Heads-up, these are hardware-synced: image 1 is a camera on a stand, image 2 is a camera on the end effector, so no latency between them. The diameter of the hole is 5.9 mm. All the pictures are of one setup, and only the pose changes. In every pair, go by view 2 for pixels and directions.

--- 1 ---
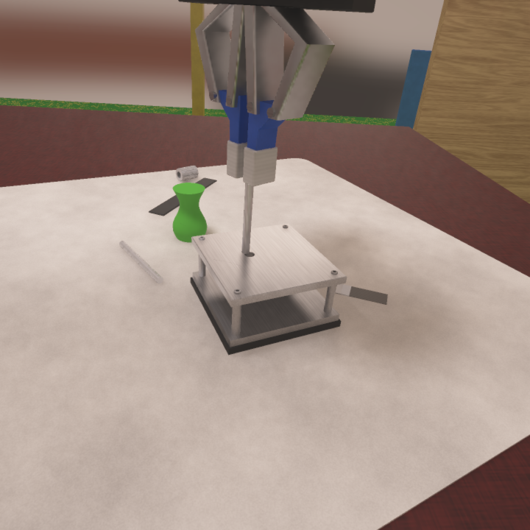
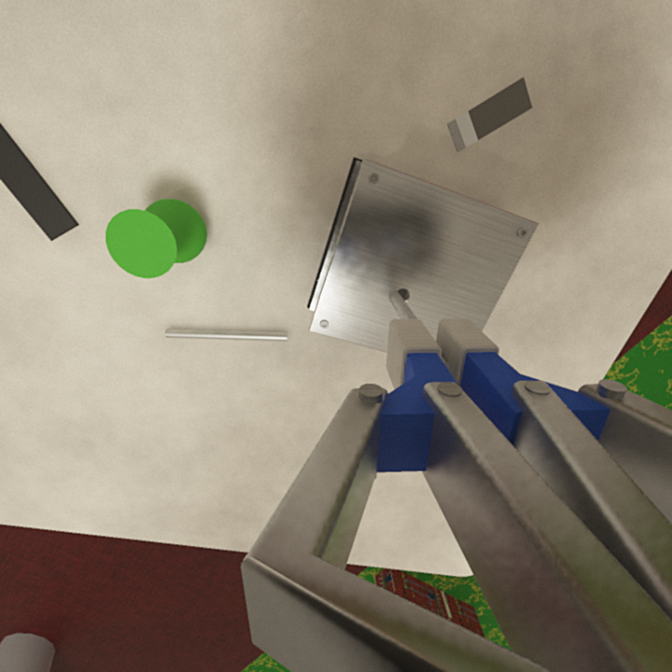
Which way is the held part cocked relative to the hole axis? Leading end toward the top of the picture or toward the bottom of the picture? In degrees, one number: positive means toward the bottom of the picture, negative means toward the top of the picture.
0

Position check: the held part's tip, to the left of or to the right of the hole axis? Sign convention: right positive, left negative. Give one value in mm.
-4

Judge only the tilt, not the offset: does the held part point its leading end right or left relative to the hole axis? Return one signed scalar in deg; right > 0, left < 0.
0

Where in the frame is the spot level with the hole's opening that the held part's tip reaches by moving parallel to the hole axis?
(394, 296)

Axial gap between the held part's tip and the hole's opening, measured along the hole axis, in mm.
0 mm

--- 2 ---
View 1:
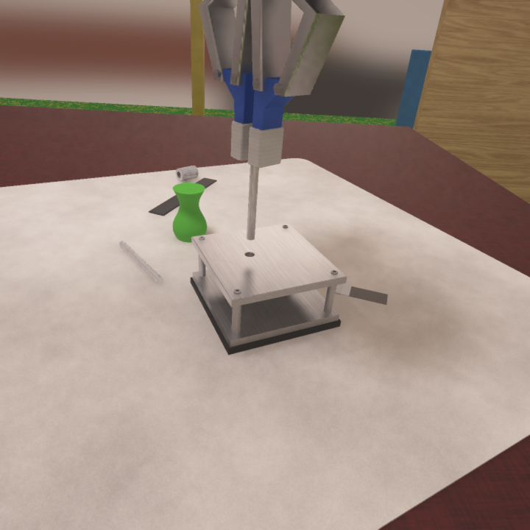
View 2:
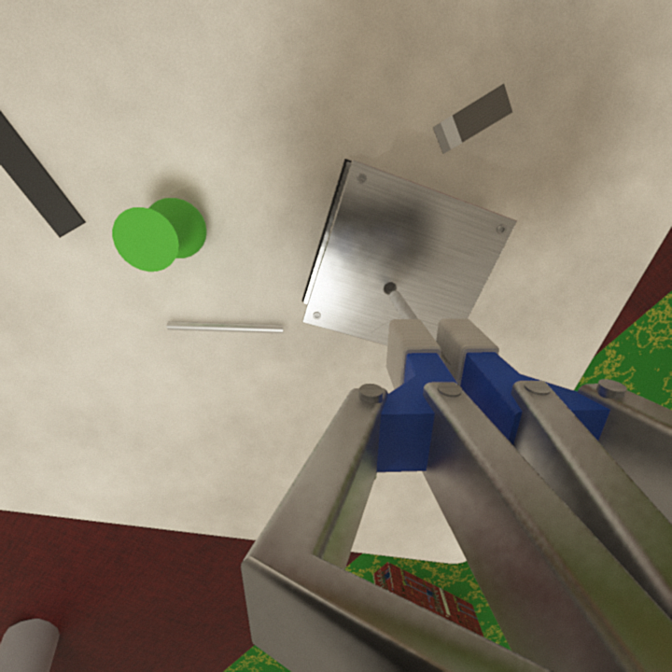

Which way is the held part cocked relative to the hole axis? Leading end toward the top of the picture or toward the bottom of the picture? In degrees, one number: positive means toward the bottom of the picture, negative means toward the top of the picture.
0

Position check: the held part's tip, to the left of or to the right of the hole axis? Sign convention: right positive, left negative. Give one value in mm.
0

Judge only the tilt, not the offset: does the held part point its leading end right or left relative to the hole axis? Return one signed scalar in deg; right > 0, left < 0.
0

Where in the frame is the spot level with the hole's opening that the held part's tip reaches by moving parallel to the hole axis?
(390, 288)

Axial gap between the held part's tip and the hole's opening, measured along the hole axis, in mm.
11 mm
